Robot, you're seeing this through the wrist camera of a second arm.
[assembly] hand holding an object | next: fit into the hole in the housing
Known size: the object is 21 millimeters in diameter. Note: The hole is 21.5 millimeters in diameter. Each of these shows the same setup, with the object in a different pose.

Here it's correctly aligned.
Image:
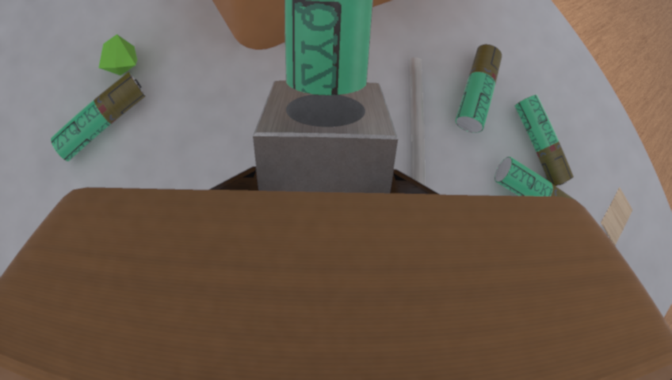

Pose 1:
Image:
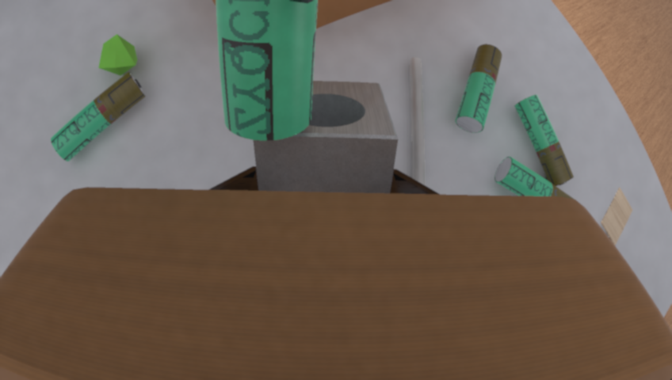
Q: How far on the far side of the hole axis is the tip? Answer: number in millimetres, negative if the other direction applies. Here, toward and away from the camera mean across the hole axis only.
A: -10.0
